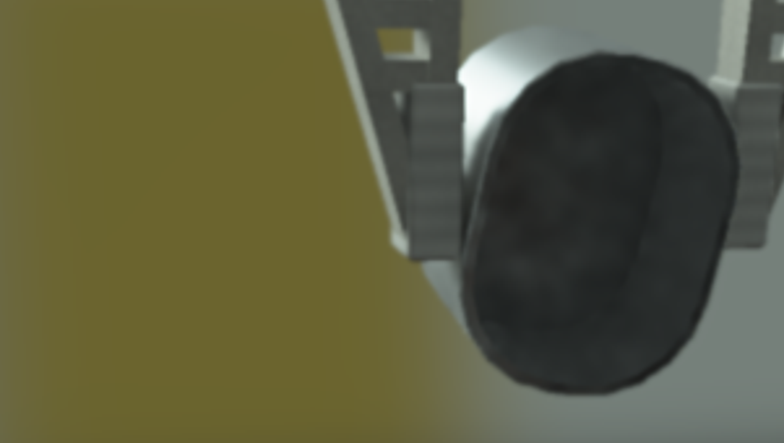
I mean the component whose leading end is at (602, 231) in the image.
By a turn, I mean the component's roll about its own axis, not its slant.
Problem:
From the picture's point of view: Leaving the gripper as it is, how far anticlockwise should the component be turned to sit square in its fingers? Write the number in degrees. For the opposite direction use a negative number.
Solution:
10.7

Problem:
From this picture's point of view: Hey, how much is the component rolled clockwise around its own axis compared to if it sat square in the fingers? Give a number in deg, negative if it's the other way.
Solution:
10.7

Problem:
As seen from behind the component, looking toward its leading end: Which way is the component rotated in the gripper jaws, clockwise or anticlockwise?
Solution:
anticlockwise

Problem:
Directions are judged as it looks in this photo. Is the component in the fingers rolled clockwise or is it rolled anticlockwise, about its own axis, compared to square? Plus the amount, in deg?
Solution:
clockwise, 10.7 degrees
